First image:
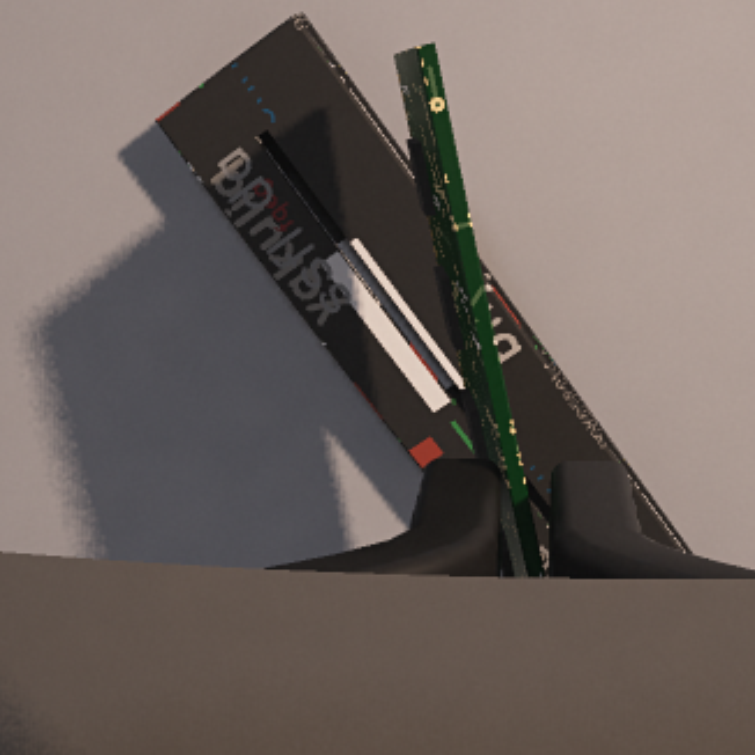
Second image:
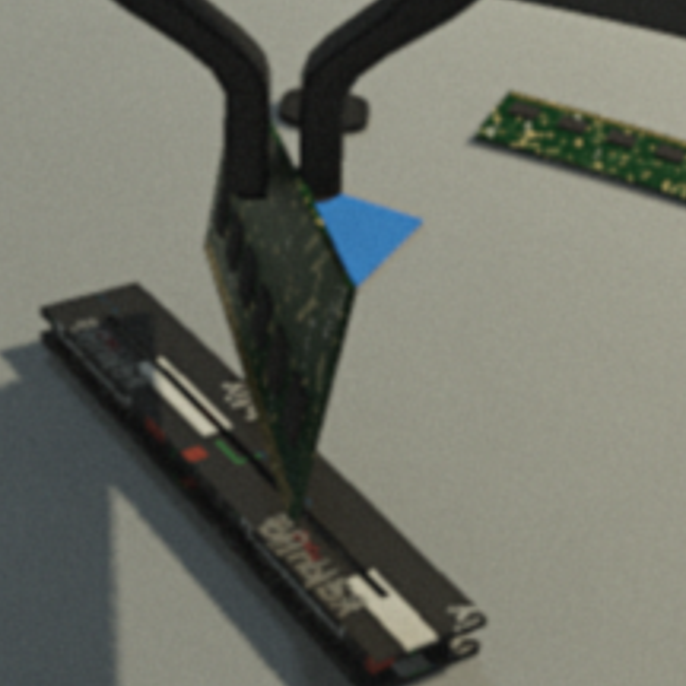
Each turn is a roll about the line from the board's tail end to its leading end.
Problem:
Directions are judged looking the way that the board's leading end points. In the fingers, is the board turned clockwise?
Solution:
no

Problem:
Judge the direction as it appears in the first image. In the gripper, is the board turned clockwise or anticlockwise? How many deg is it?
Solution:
12 degrees anticlockwise

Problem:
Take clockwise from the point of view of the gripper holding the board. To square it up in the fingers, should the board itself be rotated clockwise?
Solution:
yes
